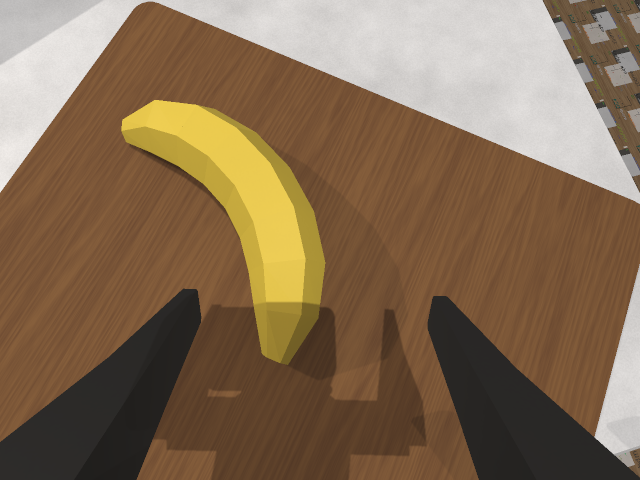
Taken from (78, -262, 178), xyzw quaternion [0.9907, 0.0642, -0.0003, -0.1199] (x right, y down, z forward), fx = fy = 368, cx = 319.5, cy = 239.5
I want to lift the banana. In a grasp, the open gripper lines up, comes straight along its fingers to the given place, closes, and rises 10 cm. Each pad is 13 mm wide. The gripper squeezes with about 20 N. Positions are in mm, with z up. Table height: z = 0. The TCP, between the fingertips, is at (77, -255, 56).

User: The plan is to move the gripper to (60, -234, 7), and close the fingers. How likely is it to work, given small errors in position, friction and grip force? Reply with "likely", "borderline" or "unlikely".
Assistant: likely
